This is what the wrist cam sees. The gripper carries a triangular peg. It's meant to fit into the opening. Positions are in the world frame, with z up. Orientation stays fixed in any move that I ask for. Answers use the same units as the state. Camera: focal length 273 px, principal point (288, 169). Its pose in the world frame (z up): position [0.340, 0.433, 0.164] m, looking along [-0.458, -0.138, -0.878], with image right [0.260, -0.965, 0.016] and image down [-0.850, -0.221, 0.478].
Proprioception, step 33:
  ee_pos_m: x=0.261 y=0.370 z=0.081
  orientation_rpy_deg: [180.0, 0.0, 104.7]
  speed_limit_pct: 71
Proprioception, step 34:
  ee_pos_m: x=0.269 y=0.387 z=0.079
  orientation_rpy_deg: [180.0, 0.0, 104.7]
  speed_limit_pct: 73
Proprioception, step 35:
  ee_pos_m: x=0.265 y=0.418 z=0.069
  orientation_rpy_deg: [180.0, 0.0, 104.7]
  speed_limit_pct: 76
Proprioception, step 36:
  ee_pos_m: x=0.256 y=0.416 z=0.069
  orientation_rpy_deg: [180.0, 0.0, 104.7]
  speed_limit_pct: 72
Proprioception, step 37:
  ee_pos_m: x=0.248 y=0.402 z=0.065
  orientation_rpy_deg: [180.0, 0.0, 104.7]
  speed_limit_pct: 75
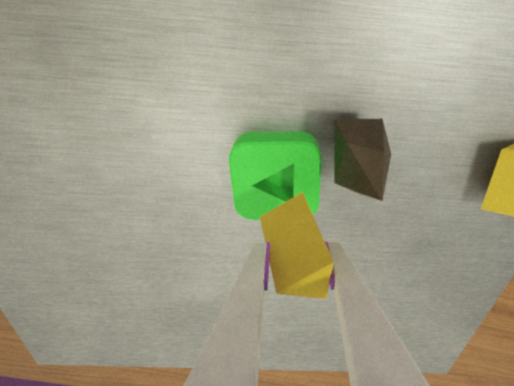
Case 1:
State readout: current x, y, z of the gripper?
x=0.248 y=0.402 z=0.065
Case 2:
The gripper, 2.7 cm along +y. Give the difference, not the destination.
x=0.000 y=0.027 z=0.000
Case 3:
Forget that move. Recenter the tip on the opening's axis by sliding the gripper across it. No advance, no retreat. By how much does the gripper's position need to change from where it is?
x=0.001 y=0.005 z=0.000
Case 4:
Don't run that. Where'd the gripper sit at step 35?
x=0.265 y=0.418 z=0.069
